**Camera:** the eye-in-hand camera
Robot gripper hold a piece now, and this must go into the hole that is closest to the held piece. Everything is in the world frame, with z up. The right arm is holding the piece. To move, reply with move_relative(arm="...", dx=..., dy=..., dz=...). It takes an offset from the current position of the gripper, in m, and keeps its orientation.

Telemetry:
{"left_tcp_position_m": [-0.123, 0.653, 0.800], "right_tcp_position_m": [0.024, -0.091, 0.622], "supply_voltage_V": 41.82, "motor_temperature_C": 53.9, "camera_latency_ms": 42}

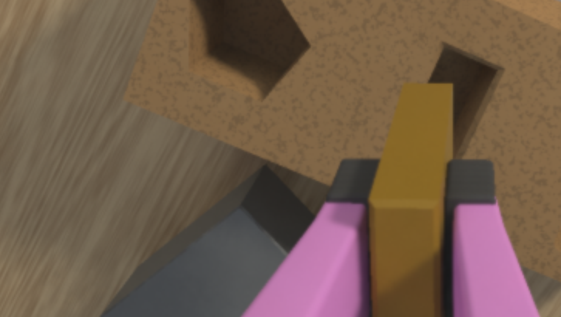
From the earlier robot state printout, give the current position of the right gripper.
[0.024, -0.091, 0.622]
